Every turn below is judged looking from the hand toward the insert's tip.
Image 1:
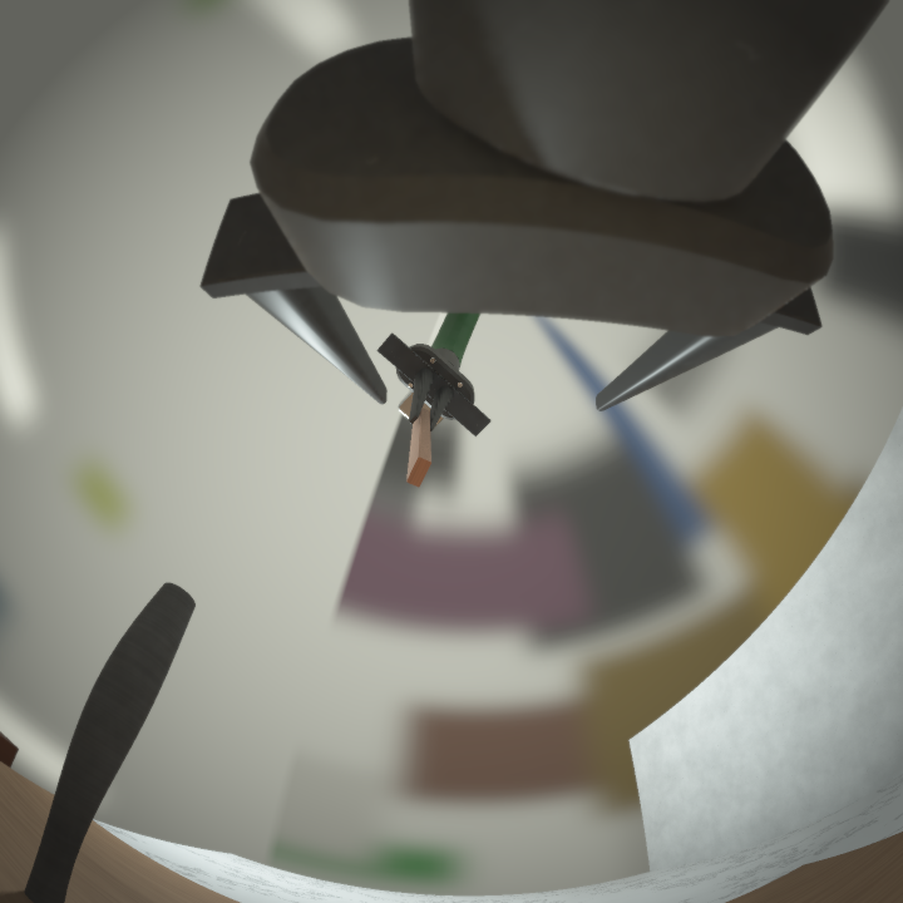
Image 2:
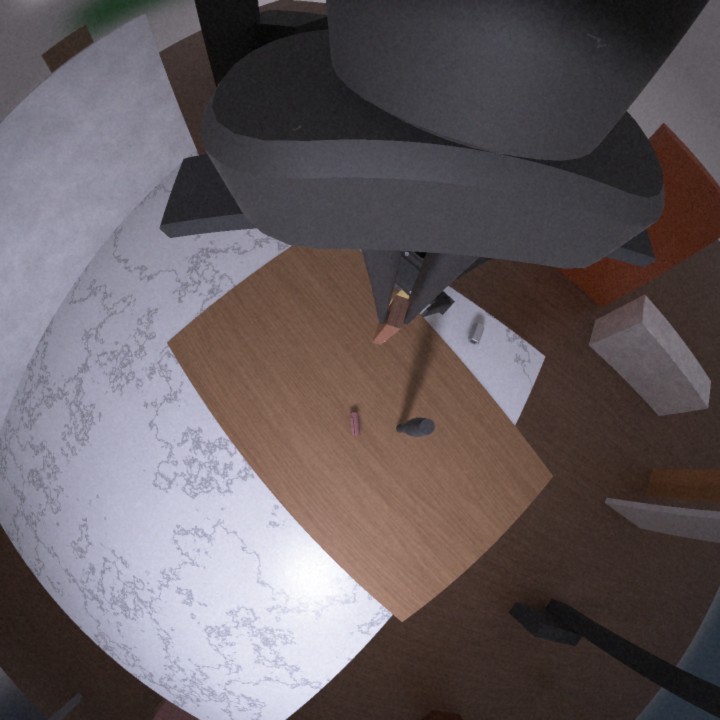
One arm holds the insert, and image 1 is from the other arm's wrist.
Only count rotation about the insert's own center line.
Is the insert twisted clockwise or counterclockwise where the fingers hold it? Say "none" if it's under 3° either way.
Clockwise
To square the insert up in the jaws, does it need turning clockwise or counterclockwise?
Counterclockwise
